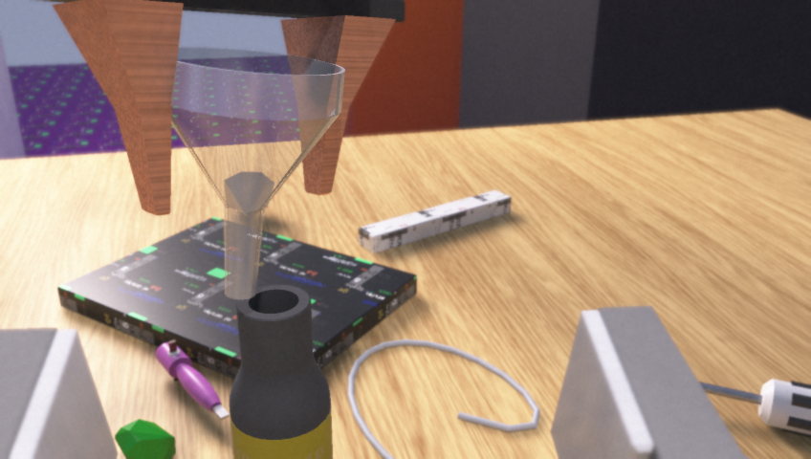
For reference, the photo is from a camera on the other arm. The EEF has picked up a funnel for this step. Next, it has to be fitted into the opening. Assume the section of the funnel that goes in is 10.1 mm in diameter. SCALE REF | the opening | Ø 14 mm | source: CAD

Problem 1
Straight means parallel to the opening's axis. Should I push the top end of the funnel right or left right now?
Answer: Left

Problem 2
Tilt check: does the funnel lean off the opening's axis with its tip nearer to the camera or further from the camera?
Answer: nearer

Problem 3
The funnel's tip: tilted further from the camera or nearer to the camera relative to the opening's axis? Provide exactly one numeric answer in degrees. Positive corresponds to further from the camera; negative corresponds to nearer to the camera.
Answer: -3.9

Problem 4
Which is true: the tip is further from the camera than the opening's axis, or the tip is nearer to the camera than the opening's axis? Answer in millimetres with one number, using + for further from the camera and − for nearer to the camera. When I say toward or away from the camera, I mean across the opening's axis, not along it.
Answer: -5.5
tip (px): [240, 293]
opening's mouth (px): [273, 301]
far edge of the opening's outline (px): [272, 289]
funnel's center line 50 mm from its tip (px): [249, 107]
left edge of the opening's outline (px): [248, 303]
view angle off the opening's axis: 61.2°
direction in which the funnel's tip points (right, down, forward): [-0.11, 0.94, 0.31]
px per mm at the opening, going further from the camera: 1.7
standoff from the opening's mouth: 6.3 mm
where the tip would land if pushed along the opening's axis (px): [241, 314]
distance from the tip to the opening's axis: 10.4 mm
